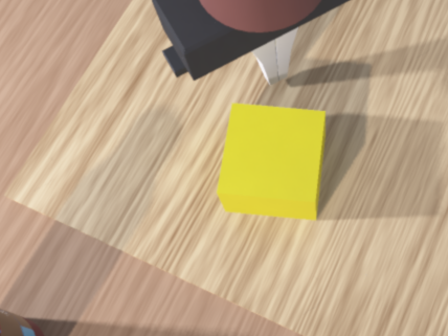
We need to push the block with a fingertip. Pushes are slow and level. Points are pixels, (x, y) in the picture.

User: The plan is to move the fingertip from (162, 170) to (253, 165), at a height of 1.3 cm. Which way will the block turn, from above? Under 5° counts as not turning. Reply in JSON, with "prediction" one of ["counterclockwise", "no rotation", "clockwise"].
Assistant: {"prediction": "no rotation"}
